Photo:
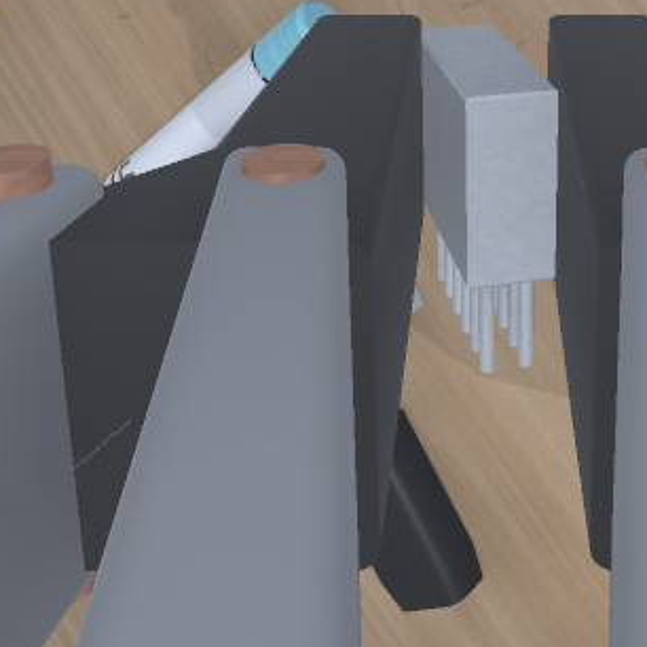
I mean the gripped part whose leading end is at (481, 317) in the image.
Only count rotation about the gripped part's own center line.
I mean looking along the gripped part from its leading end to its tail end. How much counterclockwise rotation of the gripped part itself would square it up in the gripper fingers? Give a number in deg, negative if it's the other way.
14.5
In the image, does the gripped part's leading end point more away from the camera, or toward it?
Away
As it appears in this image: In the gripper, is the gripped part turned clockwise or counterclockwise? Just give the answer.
Counterclockwise
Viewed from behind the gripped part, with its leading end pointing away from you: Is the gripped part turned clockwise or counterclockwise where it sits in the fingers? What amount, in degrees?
Counterclockwise, 14.5°
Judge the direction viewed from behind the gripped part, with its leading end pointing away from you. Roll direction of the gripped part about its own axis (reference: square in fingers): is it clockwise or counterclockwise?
Counterclockwise
